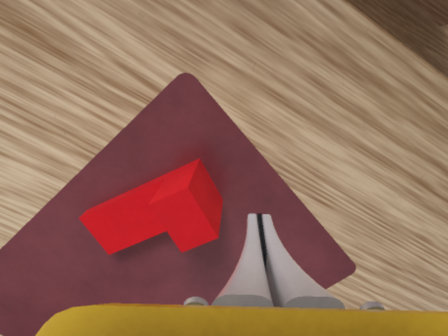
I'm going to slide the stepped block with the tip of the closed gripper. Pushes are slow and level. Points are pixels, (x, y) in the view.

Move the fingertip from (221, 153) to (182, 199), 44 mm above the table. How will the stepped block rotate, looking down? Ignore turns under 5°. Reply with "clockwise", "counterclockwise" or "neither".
neither
